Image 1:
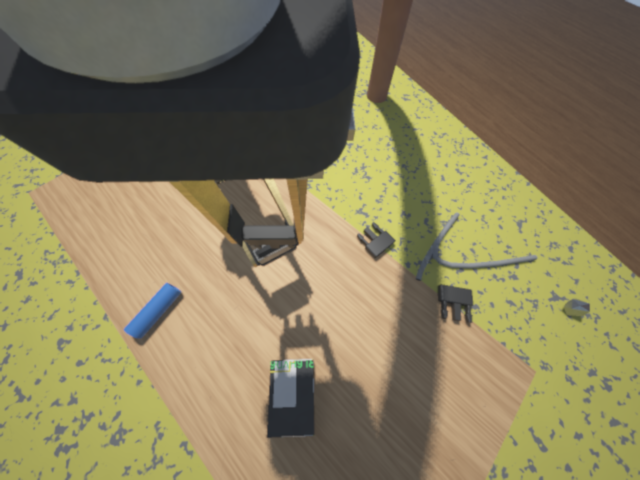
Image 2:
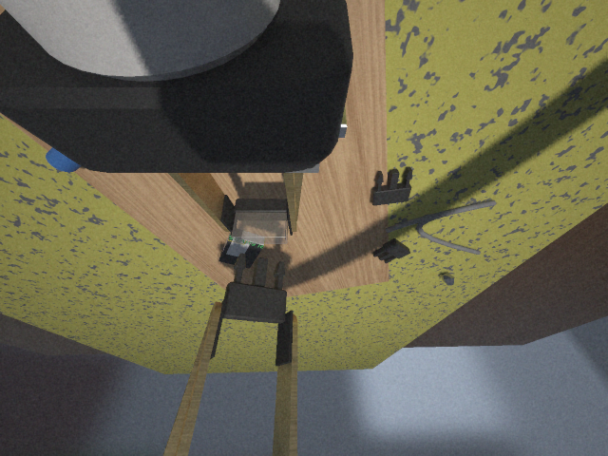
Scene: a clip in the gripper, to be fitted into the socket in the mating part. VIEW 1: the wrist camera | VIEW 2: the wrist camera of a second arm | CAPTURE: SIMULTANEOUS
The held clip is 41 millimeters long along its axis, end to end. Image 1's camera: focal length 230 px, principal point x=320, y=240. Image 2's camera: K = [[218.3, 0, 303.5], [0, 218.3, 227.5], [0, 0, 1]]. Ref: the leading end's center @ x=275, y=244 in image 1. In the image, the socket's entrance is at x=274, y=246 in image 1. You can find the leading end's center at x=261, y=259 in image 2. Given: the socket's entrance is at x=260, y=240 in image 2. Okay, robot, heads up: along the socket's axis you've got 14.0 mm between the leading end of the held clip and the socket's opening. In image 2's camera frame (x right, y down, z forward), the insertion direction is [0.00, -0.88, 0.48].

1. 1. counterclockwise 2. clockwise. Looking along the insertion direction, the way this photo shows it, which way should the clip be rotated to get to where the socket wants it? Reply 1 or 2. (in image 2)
1

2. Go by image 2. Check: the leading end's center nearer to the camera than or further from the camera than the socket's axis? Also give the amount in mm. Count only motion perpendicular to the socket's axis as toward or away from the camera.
Further, 2 mm

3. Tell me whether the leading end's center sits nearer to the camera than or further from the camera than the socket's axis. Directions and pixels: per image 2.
Further

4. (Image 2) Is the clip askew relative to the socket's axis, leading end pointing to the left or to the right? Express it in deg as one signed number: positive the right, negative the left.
+2

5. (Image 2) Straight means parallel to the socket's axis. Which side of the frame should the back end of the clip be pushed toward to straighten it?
Right
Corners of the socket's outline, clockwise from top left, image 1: x=254, y=251, x=289, y=233, x=293, y=241, x=258, y=259
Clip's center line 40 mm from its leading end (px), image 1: x=269, y=232
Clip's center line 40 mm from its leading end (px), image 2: x=253, y=318
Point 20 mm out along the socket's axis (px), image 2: x=257, y=266
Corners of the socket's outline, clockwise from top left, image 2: x=233, y=238, x=284, y=238, x=285, y=243, x=236, y=243
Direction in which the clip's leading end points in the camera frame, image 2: [0.02, -0.86, 0.51]
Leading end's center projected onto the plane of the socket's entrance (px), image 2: x=263, y=242
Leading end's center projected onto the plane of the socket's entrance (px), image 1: x=277, y=247

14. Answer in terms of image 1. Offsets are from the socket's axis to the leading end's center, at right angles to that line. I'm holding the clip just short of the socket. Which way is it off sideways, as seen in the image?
Right.

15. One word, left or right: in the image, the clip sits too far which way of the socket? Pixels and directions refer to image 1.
right
